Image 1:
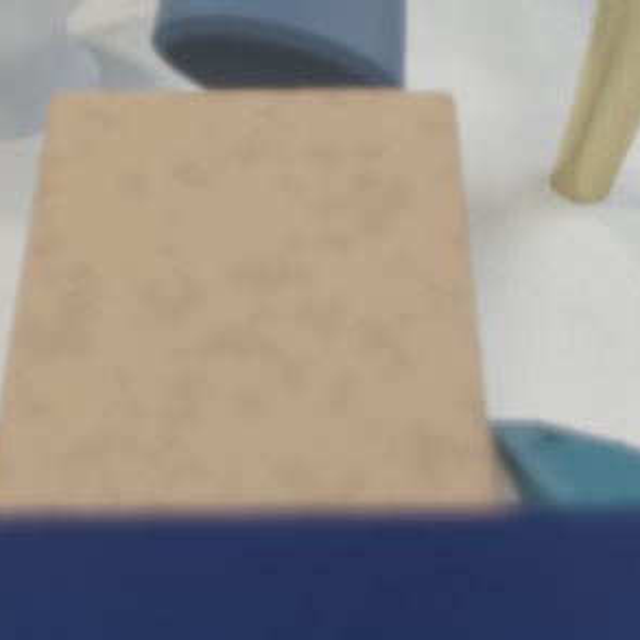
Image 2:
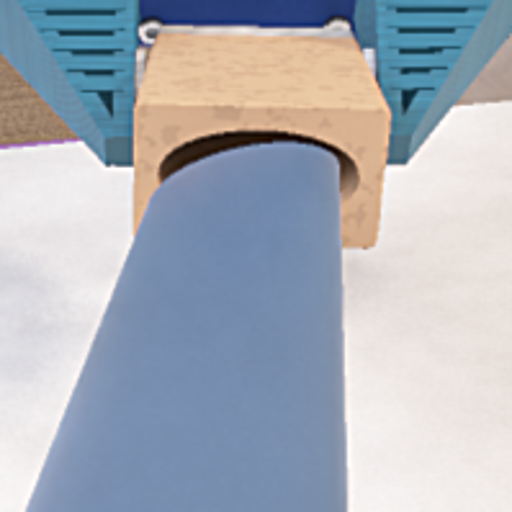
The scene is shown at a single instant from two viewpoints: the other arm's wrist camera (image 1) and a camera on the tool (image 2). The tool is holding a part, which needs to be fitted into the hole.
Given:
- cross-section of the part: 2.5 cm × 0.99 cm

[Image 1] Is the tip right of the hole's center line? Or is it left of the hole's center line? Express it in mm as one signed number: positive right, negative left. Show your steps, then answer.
Tip at (279, 80), hole at (252, 177)
Gap along the axis ≈ 11.3 mm
Pushed straight in, it lands at (277, 162)
Its miss has a component of 24.8 px right
Scale that way ≈ 11.14 px/mm
Offset = 24.8 / 11.14 = 2.2 mm
Answer: 2.2
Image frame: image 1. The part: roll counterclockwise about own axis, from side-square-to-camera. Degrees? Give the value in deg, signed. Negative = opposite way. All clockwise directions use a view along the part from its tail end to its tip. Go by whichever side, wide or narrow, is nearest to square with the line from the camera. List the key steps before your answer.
Across its tip, its midline runs from (165, 49) to (389, 109)
Square to the camera, that would run from (163, 67) to (394, 92)
So it's rolled about 10° counterclockwise
Answer: 10
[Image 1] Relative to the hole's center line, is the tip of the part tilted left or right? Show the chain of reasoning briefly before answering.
Tip at (279, 80)
10 mm back along its center line: (286, 15)
If it were straight, that would be at (280, 14)
The difference has a component of 6.0 px right
At about 10.14 px/mm, that's 6.0 / 10.14 = 0.6 mm
Its tail end leans asin(0.6 / 10) = 3° that way, so its tip points left
Answer: left
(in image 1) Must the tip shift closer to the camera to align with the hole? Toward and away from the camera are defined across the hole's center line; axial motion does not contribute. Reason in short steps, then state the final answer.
Image 1: tip at (279, 80), hole at (252, 177)
Image 2: tip at (242, 185), hole at (258, 177)
Let g be the gap along the axis, d the offset away from image 1's camera, and s the offset to the right in image 1
s ≈ 2.2 mm
In image 1 it looks 8.8 mm out along the axis: 0.67 g - 0.75 d + 0.01 s = 8.8
In image 2 it looks 0.9 mm out along the axis: 0.24 g + 0.97 d - 0.1 s = 0.9
Solving: g = 11.3 mm, d = -1.6 mm
Answer: no
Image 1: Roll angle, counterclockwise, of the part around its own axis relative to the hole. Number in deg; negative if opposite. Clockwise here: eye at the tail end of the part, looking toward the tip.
15
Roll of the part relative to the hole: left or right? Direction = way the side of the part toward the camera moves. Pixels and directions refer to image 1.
right
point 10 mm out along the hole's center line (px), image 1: (255, 104)
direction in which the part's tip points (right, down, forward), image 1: [-0.09, 0.85, -0.52]
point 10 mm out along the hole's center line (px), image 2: (259, 196)
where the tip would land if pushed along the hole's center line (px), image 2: (242, 164)
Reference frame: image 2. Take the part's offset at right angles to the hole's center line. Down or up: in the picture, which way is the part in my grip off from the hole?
up
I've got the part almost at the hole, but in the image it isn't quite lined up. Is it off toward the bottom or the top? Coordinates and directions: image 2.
top
